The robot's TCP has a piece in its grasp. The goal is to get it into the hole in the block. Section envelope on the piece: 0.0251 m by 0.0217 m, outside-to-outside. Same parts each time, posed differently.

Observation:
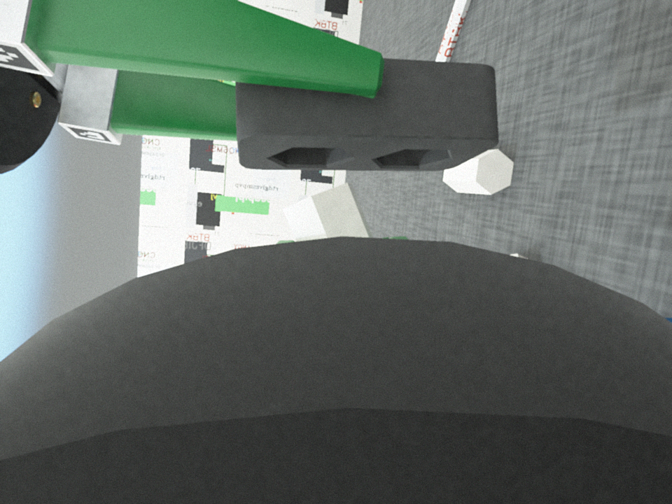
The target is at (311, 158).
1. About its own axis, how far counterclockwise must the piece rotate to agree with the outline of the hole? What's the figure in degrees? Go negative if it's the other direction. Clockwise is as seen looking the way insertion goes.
9

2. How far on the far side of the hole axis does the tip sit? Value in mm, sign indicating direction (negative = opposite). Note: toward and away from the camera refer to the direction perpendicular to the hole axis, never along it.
-11.0

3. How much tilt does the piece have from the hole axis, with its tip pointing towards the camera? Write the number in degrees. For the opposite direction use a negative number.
6

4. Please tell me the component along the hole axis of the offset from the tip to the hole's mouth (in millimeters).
15.0

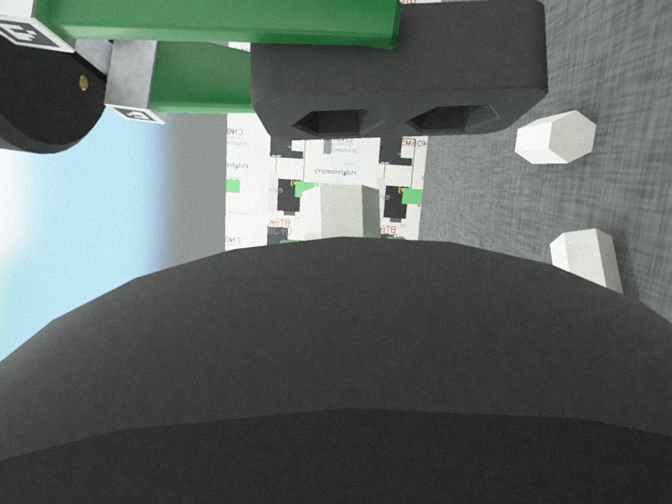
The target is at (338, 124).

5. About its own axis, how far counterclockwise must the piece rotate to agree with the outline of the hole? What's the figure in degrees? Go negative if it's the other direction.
0

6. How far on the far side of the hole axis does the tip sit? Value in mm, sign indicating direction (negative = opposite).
0.0

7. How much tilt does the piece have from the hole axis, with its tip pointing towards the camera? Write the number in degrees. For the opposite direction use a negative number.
0

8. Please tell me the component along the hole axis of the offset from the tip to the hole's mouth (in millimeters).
21.9

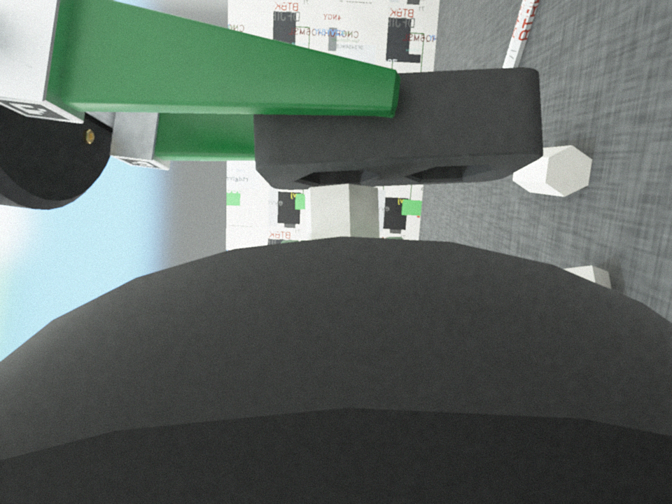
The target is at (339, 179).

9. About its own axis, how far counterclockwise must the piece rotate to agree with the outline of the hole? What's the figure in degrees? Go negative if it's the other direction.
-19

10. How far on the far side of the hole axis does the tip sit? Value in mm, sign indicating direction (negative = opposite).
-4.2

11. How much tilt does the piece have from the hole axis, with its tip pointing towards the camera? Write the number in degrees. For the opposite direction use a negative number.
0

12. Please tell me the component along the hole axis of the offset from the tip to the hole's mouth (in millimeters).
4.6

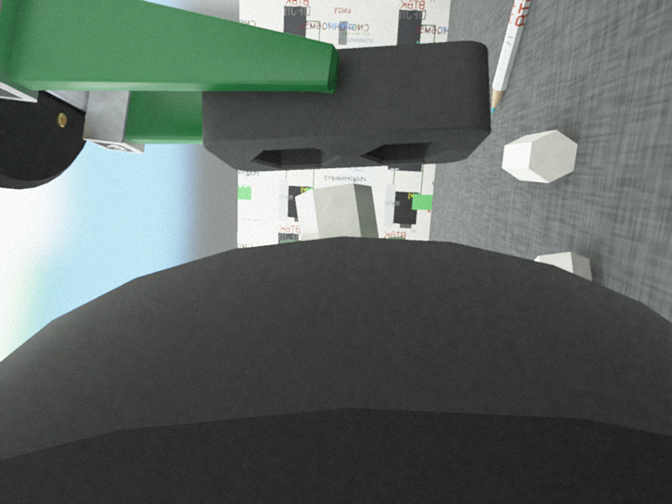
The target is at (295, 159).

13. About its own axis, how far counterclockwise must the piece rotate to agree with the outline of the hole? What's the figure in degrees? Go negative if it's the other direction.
3

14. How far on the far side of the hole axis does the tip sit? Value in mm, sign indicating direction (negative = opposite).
-5.4

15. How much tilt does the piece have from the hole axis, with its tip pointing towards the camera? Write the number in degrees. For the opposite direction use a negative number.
0

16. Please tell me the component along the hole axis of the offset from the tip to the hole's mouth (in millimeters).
12.1

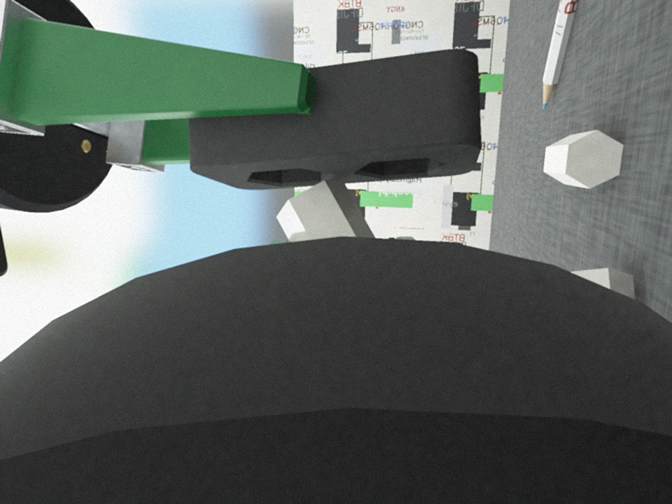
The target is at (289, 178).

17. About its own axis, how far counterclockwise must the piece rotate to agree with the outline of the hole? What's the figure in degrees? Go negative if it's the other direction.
12

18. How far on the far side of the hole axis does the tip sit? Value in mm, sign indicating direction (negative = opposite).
-1.0

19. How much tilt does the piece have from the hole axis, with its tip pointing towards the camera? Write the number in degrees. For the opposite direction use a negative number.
-9

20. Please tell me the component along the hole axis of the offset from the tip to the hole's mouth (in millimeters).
7.1

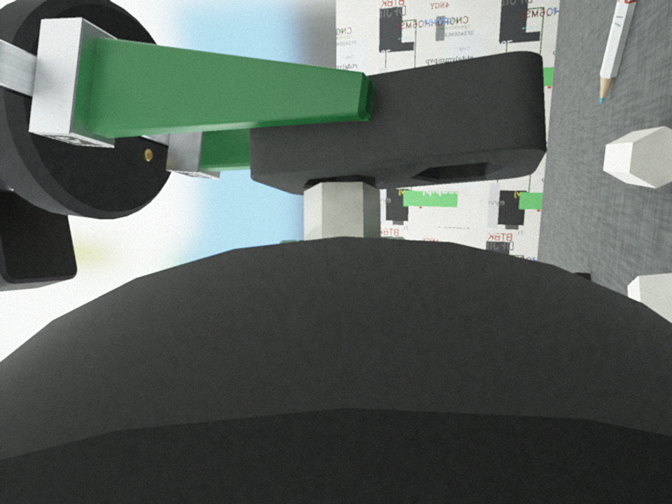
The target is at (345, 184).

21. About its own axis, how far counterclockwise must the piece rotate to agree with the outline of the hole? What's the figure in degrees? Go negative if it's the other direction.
17

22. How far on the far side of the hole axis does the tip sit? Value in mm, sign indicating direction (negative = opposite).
-2.5

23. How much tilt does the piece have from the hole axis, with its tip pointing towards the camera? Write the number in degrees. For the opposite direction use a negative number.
-5

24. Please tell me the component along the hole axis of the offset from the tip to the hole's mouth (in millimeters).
2.7

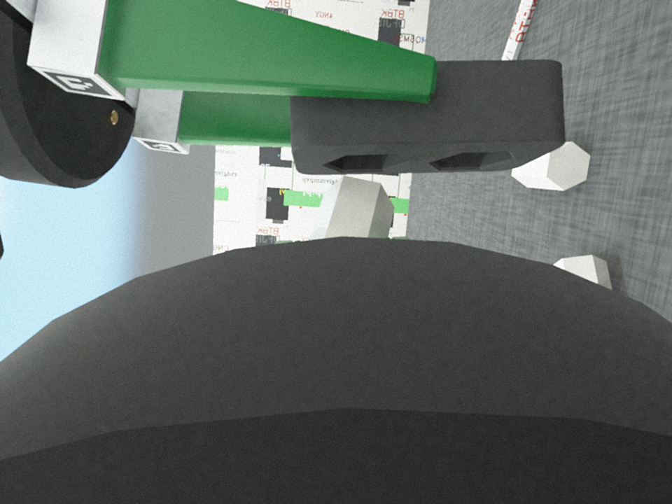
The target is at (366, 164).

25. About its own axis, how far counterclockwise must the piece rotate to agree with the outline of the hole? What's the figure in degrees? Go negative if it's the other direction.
-3

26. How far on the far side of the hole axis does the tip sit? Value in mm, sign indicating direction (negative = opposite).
1.4

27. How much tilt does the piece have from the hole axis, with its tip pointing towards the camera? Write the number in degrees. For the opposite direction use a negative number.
-33

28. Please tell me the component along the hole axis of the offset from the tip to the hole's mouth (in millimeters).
12.1
